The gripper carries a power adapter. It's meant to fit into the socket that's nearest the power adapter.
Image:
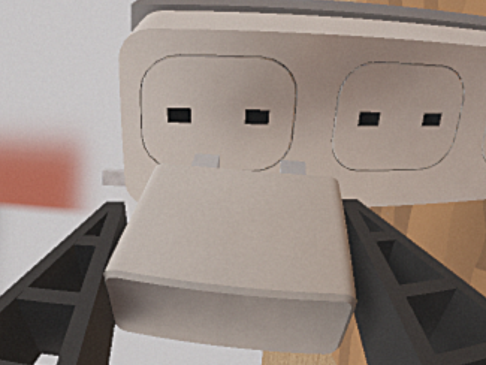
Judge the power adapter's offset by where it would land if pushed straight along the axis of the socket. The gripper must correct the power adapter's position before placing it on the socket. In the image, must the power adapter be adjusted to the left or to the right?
To the left

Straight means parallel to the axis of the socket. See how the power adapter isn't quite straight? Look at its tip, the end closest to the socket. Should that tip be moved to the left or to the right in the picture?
Left

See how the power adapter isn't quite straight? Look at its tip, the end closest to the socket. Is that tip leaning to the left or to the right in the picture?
Right

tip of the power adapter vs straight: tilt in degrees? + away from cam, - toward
-3°

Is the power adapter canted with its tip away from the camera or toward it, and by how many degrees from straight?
Tip toward the camera, 3°

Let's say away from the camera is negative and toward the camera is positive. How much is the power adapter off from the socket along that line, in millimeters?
-8.4 mm

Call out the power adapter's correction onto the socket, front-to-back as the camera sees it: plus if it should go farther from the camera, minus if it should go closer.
-8.4 mm

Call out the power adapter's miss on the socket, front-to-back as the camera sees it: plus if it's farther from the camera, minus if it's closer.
+8.4 mm
